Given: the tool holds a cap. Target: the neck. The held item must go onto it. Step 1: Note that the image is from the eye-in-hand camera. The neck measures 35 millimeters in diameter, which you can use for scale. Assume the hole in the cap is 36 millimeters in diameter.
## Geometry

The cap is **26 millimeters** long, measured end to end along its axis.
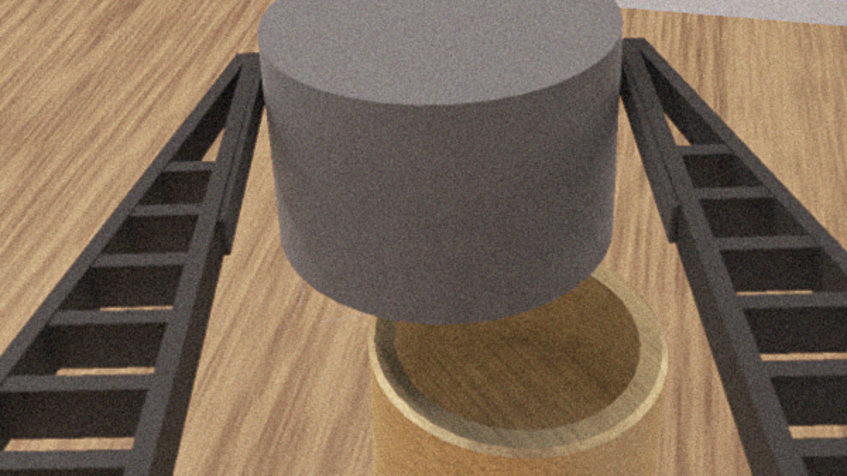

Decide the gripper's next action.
Swing the cap's rear end 5° closer to the camera, pivoting on its bottom. Move the cap 8.6 mm right and 6.8 mm closer to the camera. Then guide it straight on.
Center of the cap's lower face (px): (444,219)
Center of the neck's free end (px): (516,334)
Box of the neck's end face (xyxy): [375, 242, 661, 448]
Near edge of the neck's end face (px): (518,448)
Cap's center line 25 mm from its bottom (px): (438,28)
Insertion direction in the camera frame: [0.04, 0.84, 0.54]
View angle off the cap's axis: 56°
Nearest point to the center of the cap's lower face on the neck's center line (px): (519,260)
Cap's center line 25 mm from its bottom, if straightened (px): (443,37)
